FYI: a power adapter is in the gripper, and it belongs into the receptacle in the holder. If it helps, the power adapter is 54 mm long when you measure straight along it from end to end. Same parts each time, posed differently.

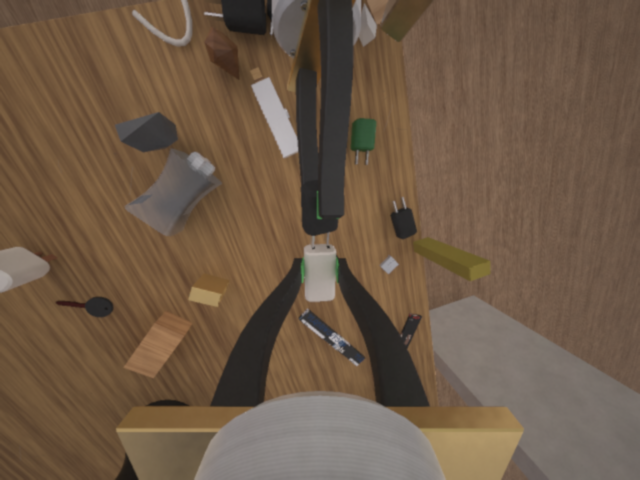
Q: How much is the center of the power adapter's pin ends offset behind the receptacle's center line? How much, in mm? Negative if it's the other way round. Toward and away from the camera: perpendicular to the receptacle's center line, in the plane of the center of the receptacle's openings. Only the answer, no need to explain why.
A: +1
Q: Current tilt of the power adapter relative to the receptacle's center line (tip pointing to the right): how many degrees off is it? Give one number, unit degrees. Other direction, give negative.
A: -2
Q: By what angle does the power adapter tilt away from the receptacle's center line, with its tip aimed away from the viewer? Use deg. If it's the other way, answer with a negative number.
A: +22
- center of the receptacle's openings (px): (320, 247)

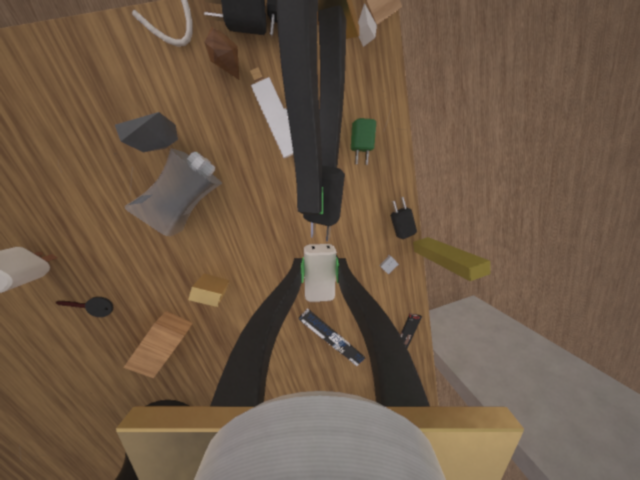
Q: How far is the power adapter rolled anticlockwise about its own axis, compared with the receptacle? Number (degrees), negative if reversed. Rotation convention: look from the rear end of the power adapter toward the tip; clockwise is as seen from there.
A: -26
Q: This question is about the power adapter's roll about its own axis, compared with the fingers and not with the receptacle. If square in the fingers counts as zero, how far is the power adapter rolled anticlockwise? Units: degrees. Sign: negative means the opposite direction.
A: +1
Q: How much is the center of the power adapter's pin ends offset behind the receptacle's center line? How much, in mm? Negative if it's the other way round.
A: -4
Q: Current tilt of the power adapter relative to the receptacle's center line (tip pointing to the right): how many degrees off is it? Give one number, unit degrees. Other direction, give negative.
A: -2
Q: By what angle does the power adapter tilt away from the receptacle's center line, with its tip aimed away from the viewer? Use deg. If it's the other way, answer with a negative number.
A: +15
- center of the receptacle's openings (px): (320, 247)

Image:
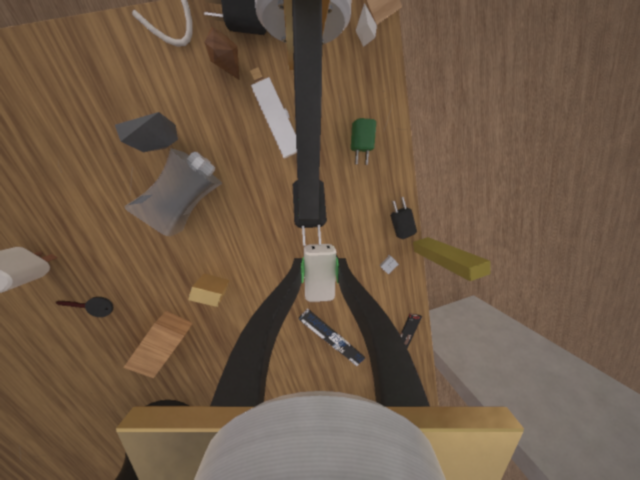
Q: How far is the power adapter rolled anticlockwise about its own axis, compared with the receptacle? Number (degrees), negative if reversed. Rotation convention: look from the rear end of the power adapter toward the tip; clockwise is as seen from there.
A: 0
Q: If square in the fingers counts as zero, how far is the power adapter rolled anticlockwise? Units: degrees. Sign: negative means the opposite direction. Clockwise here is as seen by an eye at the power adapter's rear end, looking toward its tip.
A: 0
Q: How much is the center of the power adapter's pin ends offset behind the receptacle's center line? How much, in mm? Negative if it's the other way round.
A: -5
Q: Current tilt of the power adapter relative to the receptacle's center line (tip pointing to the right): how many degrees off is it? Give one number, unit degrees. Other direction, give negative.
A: +4
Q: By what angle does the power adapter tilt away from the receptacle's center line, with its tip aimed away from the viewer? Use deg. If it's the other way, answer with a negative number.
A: -29
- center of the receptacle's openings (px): (320, 247)

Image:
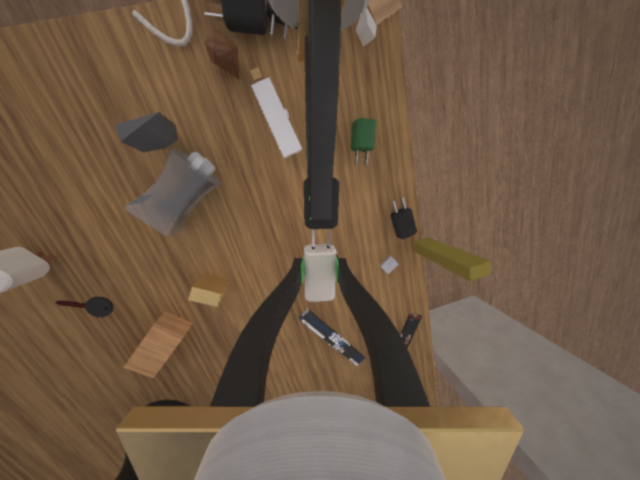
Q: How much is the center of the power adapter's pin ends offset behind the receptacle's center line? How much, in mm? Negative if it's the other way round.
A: 0
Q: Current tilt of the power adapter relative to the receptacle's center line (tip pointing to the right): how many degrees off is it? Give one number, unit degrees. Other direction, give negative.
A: 0
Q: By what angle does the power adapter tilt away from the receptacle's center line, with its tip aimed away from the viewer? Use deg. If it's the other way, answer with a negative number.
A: 0
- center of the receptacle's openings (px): (320, 247)

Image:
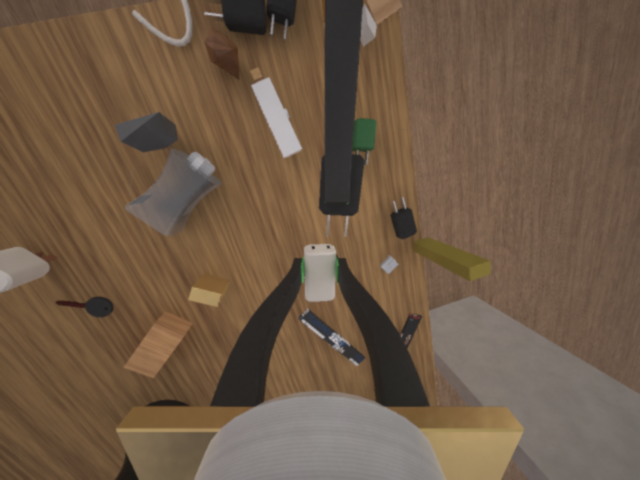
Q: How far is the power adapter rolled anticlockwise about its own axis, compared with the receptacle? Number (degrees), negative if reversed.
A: -3
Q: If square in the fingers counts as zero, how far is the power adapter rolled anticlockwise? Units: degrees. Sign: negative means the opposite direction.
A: +7
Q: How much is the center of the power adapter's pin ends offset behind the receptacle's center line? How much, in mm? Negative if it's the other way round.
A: -19
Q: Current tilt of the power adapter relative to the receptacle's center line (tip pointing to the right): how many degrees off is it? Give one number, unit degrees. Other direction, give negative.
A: -3
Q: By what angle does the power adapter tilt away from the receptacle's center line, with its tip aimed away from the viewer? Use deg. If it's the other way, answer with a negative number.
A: 0
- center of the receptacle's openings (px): (320, 247)

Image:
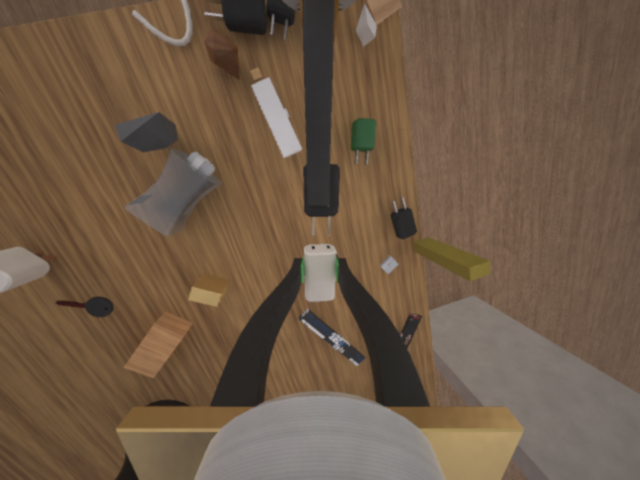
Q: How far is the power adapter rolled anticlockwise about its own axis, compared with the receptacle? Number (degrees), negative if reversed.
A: 0
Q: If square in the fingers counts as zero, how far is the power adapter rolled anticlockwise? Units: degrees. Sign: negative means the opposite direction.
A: +7
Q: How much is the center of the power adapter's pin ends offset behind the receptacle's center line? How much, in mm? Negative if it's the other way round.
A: 0
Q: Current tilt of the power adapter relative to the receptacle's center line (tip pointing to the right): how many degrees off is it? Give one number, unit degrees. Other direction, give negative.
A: 0
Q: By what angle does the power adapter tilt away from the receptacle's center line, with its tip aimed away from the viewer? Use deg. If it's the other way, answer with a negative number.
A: 0
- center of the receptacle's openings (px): (320, 247)

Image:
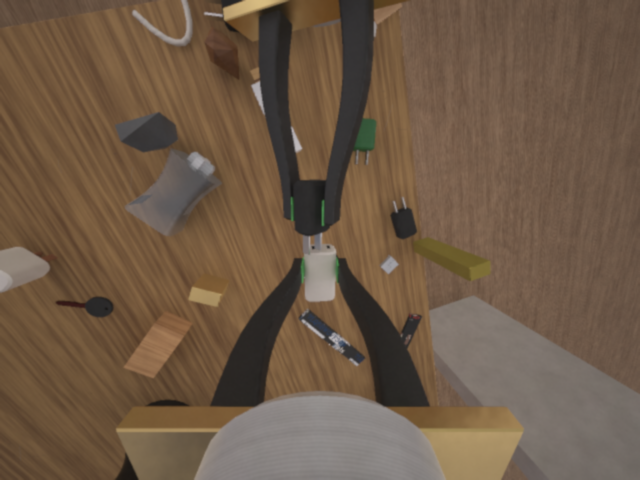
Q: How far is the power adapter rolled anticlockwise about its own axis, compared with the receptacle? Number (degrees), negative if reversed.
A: +40
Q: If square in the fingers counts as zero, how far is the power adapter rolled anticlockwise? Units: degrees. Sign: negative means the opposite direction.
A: -19
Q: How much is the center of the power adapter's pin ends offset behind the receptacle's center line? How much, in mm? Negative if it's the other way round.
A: -10
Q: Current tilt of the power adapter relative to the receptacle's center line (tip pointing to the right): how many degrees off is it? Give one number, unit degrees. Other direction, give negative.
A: -1
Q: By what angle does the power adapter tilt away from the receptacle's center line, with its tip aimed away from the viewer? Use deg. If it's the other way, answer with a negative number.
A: 0
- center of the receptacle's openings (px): (320, 247)

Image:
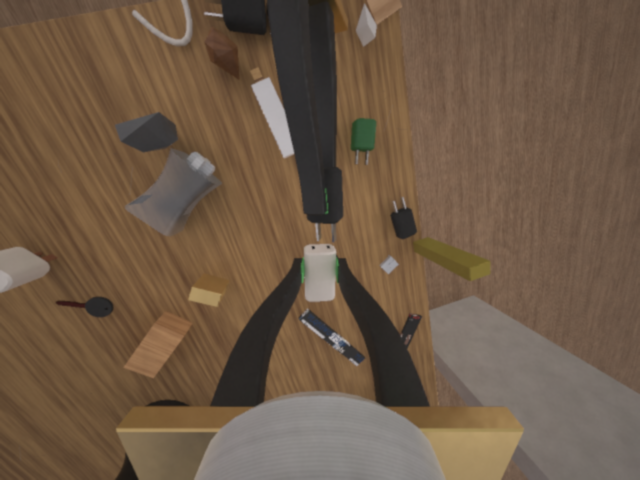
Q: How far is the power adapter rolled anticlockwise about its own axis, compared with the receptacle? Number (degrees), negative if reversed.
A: -28
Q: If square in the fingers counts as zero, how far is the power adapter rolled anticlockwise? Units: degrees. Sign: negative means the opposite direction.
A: -3
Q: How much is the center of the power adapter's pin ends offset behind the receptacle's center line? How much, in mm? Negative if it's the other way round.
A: -7
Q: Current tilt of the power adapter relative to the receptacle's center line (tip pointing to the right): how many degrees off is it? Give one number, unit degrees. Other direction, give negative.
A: +5
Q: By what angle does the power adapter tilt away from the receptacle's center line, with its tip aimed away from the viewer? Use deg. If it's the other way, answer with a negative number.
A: +3
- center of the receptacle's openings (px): (320, 247)
